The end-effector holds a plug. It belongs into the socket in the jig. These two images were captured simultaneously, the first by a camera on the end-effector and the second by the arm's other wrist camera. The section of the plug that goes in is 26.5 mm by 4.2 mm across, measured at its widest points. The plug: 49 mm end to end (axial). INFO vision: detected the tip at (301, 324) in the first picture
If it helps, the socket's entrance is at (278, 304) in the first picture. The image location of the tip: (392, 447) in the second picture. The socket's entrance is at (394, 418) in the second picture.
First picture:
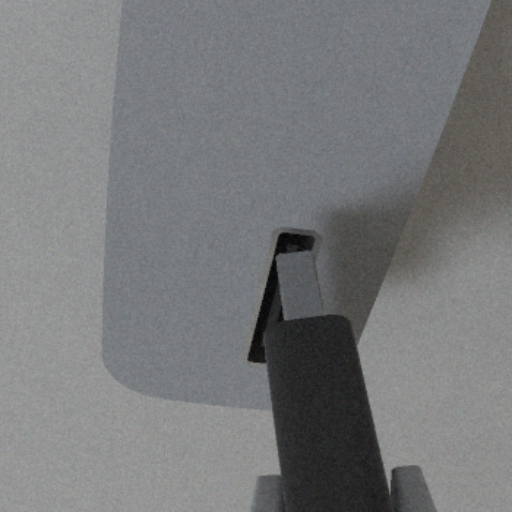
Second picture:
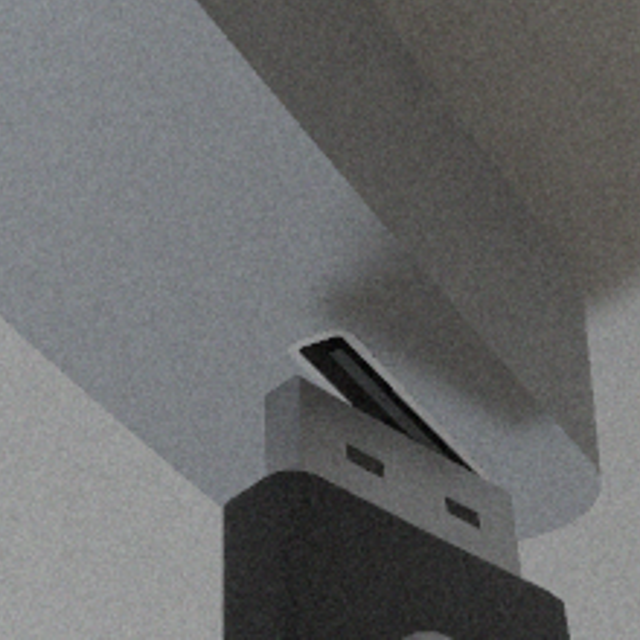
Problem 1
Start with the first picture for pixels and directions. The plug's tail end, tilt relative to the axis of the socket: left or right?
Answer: Right
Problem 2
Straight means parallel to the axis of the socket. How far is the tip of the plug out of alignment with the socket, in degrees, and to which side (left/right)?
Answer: 5.4 degrees, left
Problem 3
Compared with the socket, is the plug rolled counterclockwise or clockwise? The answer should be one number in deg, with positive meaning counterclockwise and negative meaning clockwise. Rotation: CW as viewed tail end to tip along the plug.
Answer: 15.0
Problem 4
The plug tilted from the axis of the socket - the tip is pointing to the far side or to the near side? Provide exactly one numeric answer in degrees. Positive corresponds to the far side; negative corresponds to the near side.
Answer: -0.2
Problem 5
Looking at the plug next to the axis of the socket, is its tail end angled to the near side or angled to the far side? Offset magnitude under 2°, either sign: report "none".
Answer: none
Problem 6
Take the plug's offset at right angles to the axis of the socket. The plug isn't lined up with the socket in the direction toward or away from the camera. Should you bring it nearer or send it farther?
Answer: Farther
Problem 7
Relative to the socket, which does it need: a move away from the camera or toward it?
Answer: away
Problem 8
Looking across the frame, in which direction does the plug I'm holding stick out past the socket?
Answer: To the right.
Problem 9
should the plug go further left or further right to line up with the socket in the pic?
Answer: further left
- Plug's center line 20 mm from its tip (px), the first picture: (325, 466)
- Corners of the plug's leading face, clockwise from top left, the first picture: (275, 253), (313, 248), (323, 381), (292, 385)
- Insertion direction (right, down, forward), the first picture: [-0.07, -0.59, 0.80]
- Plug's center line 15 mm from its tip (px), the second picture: (405, 591)
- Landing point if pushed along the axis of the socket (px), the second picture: (392, 389)
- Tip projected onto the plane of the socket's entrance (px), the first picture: (300, 286)
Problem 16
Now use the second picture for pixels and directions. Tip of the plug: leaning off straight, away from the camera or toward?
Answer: Away
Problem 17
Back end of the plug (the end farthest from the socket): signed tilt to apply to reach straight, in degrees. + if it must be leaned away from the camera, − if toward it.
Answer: 3.4°
